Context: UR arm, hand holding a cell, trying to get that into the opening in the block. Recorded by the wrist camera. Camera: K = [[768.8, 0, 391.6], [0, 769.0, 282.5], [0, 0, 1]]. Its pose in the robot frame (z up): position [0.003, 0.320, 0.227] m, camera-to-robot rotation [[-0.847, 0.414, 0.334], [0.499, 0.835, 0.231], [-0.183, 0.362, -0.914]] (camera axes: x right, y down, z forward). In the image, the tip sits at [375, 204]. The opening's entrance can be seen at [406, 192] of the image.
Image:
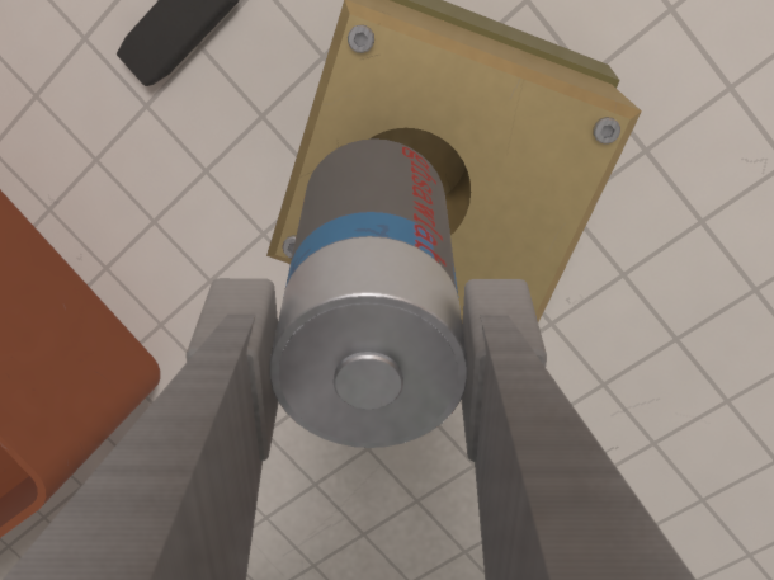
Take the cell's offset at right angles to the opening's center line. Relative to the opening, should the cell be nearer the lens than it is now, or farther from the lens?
Farther
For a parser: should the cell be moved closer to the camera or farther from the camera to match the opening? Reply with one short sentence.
It should be moved farther from the camera.
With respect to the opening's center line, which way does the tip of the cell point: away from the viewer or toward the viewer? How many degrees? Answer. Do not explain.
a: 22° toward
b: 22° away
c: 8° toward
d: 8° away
c
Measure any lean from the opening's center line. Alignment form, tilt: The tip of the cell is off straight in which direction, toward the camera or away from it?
The tip is off straight by 8° toward the camera.
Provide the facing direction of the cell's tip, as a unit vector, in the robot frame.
[0.06, -0.26, -0.96]
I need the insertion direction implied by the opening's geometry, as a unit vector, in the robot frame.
[0.08, -0.09, -0.99]
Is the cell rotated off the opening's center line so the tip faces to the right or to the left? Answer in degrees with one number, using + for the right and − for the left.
-6
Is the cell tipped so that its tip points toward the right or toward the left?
Its tip points toward the left.
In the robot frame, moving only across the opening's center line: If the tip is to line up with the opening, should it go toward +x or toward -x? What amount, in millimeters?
-x, 2.5 mm
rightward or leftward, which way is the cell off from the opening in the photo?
leftward
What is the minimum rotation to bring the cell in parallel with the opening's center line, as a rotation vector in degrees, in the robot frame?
[9, -1, 1]
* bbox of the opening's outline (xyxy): [342, 127, 470, 251]
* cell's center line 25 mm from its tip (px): [372, 276]
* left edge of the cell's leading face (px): [305, 191]
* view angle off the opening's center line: 17°
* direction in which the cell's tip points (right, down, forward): [0.00, -0.54, 0.84]
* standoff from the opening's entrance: 18.2 mm
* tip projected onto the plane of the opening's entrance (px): [382, 176]
